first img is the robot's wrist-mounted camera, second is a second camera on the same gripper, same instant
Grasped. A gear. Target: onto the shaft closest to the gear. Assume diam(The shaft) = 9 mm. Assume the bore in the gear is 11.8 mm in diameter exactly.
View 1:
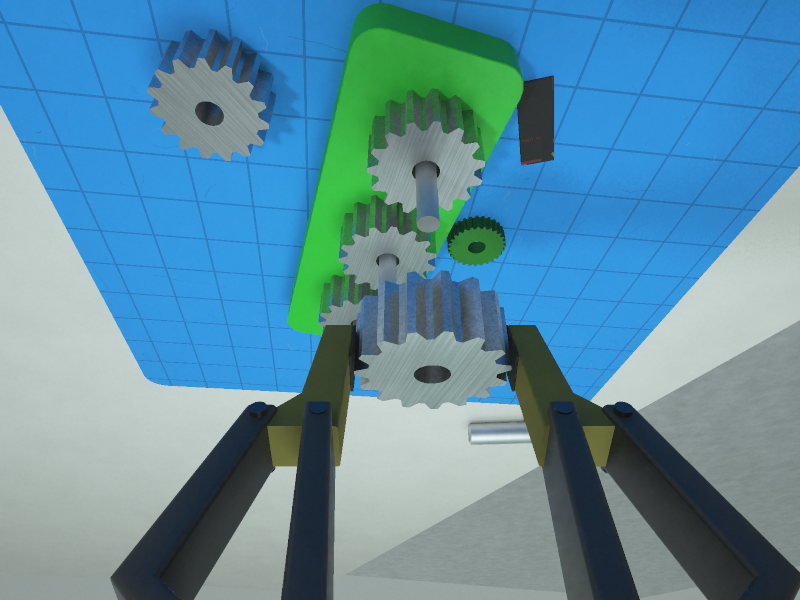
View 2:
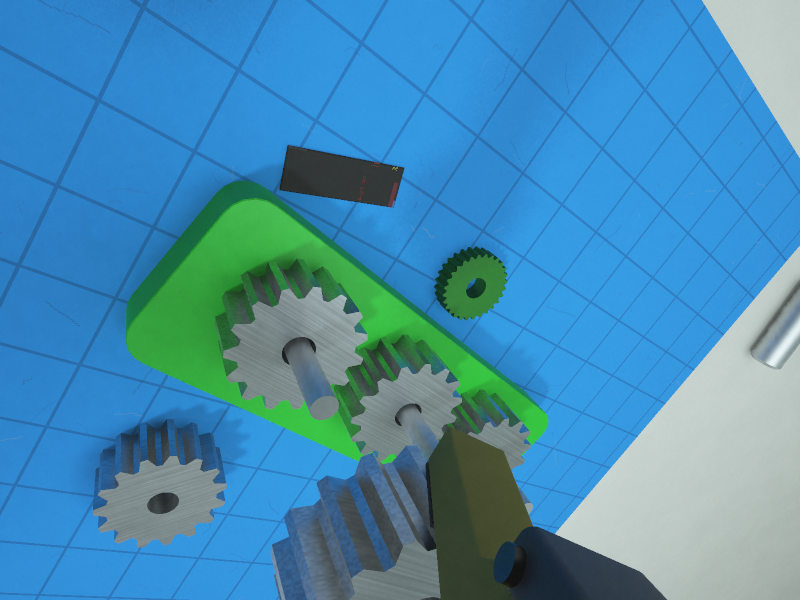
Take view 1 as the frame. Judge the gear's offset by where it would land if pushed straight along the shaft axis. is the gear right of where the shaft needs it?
no
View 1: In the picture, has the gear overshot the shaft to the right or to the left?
It has overshot to the left.
